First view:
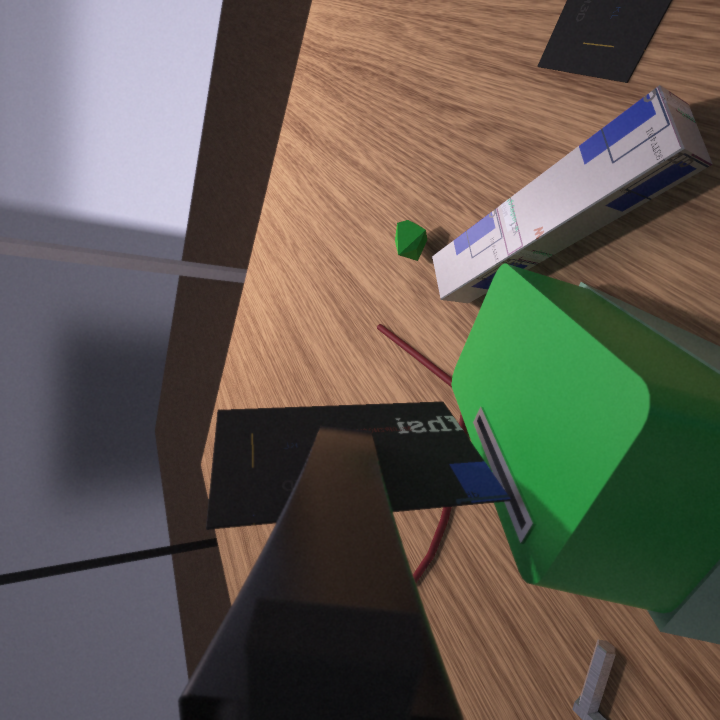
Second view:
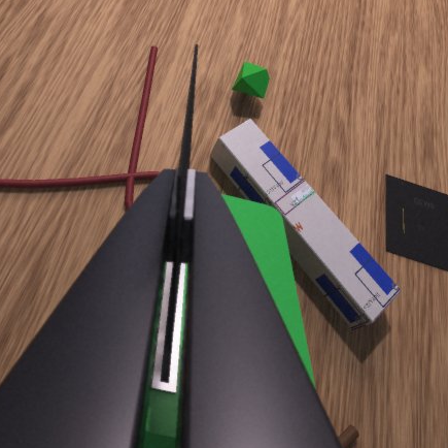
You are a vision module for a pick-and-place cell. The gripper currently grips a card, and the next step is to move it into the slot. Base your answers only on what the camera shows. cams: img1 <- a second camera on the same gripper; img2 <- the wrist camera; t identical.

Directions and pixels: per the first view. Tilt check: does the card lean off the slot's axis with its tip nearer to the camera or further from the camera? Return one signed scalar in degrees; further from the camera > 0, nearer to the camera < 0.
5
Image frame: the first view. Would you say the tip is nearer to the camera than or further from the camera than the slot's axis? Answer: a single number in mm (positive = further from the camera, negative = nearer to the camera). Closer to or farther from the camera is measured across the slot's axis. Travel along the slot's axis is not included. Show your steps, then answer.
The first view: tip at [472, 444], slot at [497, 463]
The second view: tip at [178, 278], slot at [171, 308]
Let g be the gap along the axis, d the offset away from the first view's camera, and s the offset downward in the first view
s ≈ -4.2 mm
In the first view it looks 9.3 mm out along the axis: 0.9 g + 0.43 d + 0.01 s = 9.3
In the second view it looks -1.5 mm across the axis (right is positive): -0.69 d - 0.73 s = -1.5
Solving: g = 7.2 mm, d = 6.6 mm
Final answer: 6.6
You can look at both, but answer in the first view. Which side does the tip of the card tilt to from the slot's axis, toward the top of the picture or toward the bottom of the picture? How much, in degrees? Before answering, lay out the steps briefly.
Tip at [472, 444]
50 mm back along its center line: [329, 452]
If it were straight, that would be at [333, 408]
The difference has a component of 43.2 px toward the bottom of the picture
At about 3.09 px/mm, that's 43.2 / 3.09 = 14.0 mm
Its rear end leans asin(14.0 / 50) = 16° that way, so its tip points toward the top of the picture
Final answer: up, 16°
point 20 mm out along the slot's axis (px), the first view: [440, 449]
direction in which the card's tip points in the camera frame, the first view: [0.97, -0.01, 0.23]
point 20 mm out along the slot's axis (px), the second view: [185, 269]
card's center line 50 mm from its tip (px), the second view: [183, 190]
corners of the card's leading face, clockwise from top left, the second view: [183, 222], [185, 222], [172, 348], [169, 348]
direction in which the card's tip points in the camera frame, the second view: [-0.06, 0.77, 0.63]
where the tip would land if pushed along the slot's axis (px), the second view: [173, 291]
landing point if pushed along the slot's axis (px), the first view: [491, 448]
